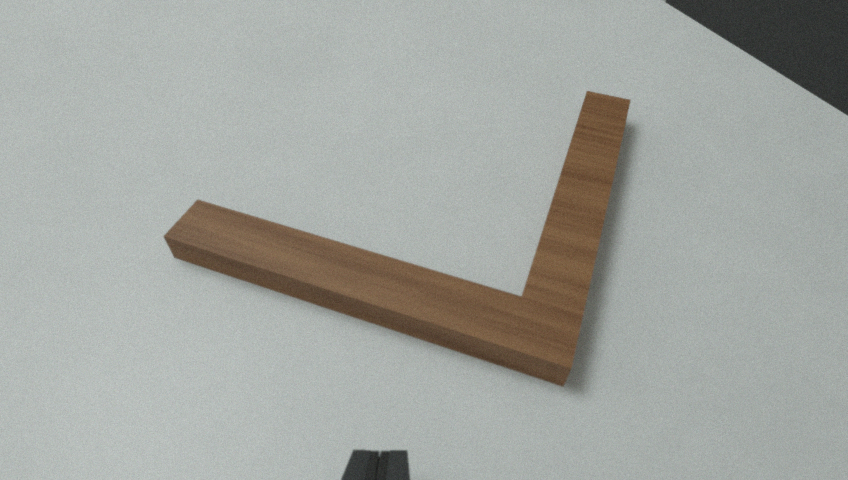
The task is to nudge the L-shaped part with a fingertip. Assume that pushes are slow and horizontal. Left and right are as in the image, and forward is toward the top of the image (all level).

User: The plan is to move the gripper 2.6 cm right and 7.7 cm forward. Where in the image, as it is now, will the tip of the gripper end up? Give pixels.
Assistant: (466, 248)

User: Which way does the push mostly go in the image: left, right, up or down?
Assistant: up

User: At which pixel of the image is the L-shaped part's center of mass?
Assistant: (472, 238)

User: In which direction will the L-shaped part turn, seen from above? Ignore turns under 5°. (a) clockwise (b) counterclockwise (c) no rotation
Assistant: c

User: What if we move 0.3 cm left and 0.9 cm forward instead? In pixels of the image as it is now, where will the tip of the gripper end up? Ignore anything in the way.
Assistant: (370, 445)

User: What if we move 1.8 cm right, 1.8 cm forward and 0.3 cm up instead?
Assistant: (450, 407)

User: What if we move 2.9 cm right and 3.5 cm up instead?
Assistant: (510, 421)
